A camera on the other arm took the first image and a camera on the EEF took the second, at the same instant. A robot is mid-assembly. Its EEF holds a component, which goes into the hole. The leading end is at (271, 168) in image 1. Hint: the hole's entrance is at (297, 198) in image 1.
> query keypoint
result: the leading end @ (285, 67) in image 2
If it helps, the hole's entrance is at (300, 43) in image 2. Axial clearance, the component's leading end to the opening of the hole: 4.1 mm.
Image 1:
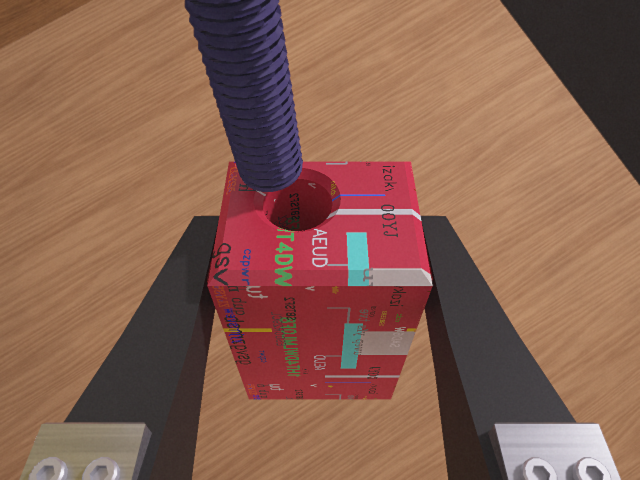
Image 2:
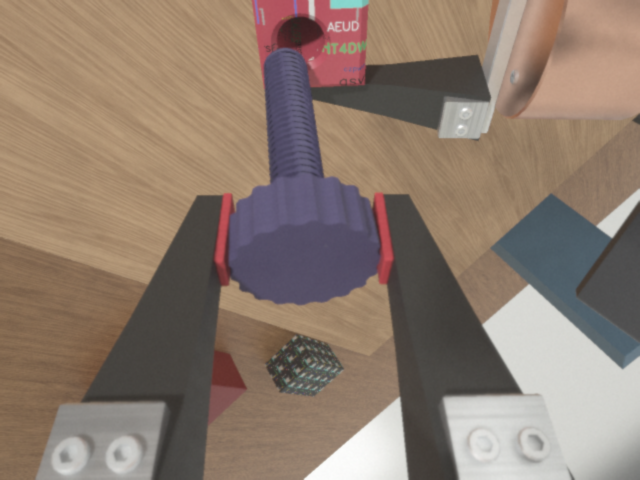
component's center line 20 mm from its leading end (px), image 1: (256, 104)
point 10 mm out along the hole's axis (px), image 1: (295, 168)
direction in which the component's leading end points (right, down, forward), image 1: [0.07, 0.54, 0.84]
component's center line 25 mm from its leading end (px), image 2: (289, 112)
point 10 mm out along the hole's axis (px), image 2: (301, 58)
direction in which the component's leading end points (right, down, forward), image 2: [-0.11, -0.81, 0.58]
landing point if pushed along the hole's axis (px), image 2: (285, 61)
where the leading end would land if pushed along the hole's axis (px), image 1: (272, 180)
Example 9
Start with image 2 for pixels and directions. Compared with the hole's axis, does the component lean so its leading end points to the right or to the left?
left
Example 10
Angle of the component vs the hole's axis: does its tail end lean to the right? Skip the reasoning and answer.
yes
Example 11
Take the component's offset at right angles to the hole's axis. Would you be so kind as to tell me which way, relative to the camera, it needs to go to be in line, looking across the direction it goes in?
Toward the camera
